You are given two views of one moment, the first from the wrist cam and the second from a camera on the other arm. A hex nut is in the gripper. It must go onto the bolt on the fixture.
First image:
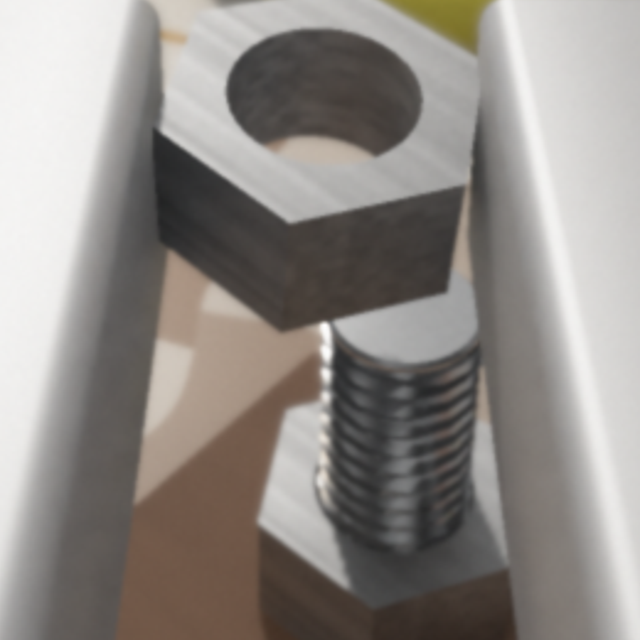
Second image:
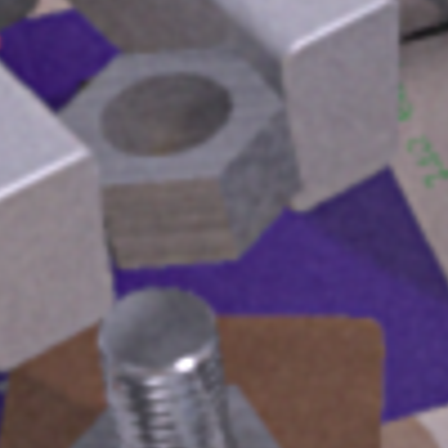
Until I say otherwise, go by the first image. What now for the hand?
Swing the hex nut's upper end 3 degrees to the left and 7 degrees further from the camera, pivoting on its leading end. Move the hex nut 6.6 mm to the right and 2.7 mm further from the camera. Then guide it straight on.
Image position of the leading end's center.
[313, 204]
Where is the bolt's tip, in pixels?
[404, 305]
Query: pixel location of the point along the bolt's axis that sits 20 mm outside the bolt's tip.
[418, 78]
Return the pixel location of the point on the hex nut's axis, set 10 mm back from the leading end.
[324, 95]
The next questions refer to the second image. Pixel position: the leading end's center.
[188, 199]
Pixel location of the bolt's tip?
[157, 328]
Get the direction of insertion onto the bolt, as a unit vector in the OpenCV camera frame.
[-0.02, 0.63, 0.78]
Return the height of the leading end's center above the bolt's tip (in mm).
11.3 mm
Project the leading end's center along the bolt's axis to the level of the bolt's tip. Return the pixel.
[199, 283]
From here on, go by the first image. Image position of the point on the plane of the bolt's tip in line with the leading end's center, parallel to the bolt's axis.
[311, 328]
